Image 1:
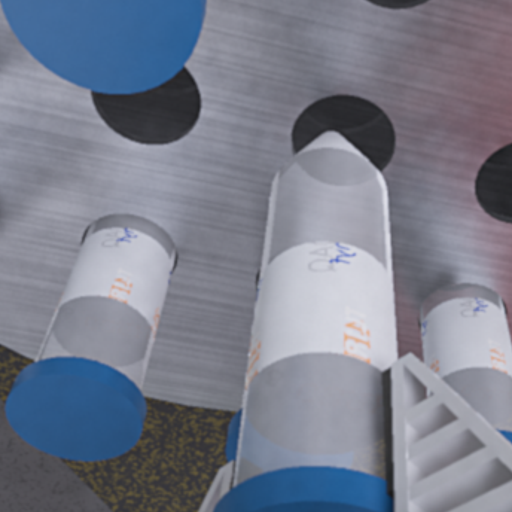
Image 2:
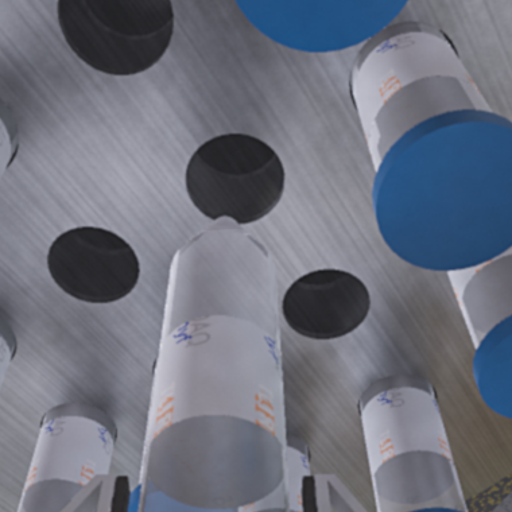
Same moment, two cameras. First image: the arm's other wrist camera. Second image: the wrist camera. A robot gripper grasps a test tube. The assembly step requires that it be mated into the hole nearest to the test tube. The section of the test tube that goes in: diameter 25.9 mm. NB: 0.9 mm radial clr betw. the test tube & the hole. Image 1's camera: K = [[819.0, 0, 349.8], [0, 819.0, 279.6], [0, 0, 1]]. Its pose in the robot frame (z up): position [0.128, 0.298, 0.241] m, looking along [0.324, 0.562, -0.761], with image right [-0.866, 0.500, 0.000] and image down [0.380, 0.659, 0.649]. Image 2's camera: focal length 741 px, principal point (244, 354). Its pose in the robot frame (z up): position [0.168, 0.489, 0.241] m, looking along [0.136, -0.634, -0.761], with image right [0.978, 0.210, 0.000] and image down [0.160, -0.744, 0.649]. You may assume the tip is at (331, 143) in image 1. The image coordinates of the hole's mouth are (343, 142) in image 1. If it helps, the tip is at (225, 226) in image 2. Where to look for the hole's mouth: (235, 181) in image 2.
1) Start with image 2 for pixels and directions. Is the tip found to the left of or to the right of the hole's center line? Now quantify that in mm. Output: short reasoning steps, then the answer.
Tip at (225, 226), hole at (235, 181)
Gap along the axis ≈ 12.3 mm
Pushed straight in, it lands at (226, 204)
Its miss has a component of 8.5 px left
Scale that way ≈ 3.58 px/mm
Offset = 8.5 / 3.58 = 2.4 mm
Final answer: left, 2.4 mm
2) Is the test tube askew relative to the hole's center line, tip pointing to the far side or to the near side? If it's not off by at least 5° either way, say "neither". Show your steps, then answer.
Tip at (225, 226)
50 mm back along its center line: (220, 345)
If it were straight, that would be at (220, 345)
The difference has a component of 0.0 px to the far side
At about 3.52 px/mm, that's 0.0 / 3.52 = 0.0 mm
Its back end leans asin(0.0 / 50) = 0° that way
Final answer: neither
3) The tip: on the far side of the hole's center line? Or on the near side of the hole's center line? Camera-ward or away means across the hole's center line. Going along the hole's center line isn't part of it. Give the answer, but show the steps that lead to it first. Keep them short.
Image 2: tip at (225, 226), hole at (235, 181)
Image 1: tip at (331, 143), hole at (343, 142)
Let g be the gap along the axis, d the offset away from image 2's camera, and s the offset to the right in image 2
s ≈ -2.4 mm
In image 2 it looks 12.1 mm out along the axis: 0.46 g + 0.89 d + 0.01 s = 12.1
In image 1 it looks 0.3 mm out along the axis: 0.51 g - 0.65 d + 0.56 s = 0.3
Solving: g = 12.4 mm, d = 7.2 mm
Final answer: far side
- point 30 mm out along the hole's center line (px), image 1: (342, 209)
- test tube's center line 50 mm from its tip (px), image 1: (326, 274)
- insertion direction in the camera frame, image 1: [0.00, -0.65, 0.76]
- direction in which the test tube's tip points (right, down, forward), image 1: [0.00, -0.65, 0.76]
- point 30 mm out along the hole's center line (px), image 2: (234, 238)
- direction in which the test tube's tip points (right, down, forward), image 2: [0.00, -0.65, 0.76]
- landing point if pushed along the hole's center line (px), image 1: (331, 118)
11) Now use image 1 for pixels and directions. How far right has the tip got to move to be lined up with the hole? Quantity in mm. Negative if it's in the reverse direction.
3.1
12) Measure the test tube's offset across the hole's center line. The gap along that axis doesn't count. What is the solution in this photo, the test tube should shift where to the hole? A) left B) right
B
